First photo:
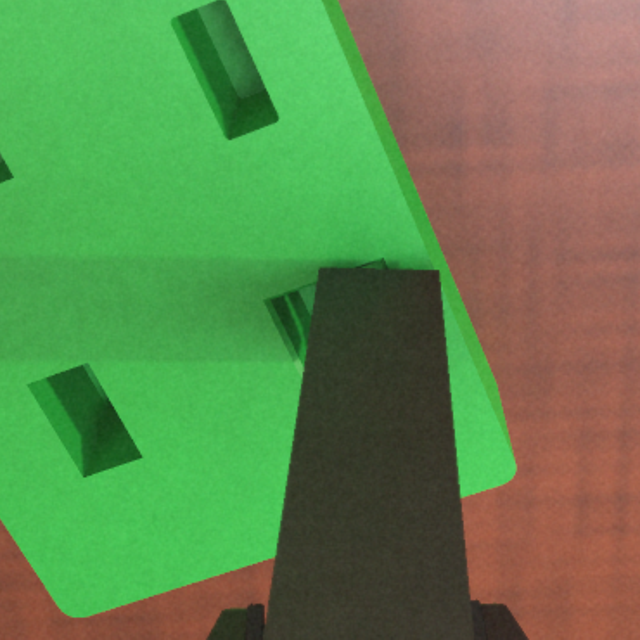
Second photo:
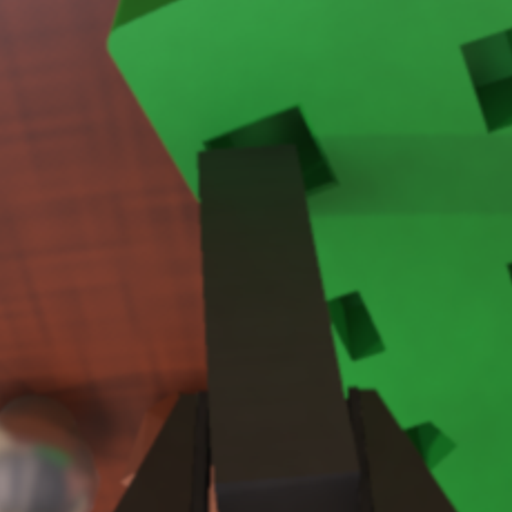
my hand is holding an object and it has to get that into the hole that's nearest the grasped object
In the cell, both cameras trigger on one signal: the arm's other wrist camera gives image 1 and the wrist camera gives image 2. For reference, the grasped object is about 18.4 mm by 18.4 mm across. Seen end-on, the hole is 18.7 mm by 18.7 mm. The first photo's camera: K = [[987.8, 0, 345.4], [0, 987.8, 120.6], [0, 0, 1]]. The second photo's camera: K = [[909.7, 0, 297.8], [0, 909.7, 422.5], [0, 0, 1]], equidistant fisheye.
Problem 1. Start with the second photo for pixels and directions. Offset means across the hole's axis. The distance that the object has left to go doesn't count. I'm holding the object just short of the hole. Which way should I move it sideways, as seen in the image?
Right.
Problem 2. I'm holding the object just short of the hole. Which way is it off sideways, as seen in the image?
Left.
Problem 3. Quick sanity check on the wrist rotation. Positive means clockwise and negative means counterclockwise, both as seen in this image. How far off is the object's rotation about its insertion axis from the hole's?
22°
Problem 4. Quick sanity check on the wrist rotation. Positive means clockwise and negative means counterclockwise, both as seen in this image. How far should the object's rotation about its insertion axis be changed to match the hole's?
-22°
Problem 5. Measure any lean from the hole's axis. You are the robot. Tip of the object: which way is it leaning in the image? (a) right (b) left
b
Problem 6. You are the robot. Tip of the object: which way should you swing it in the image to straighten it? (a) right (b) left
a
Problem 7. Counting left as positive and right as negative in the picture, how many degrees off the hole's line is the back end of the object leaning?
-3°
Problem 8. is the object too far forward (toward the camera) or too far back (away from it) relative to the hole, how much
too far back, 3.5 mm
